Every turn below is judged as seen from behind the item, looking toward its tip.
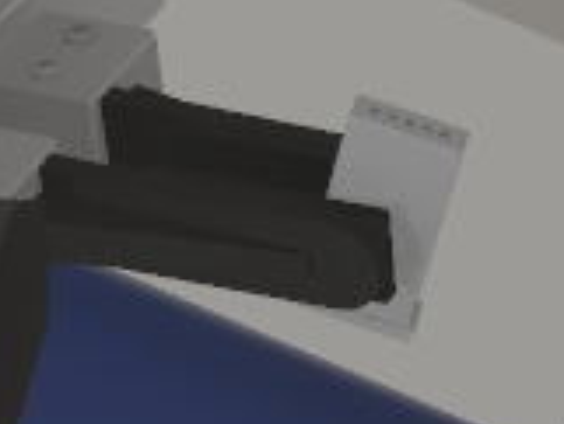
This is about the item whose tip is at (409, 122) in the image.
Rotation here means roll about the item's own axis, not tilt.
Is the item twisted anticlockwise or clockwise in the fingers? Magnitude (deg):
8.5° clockwise
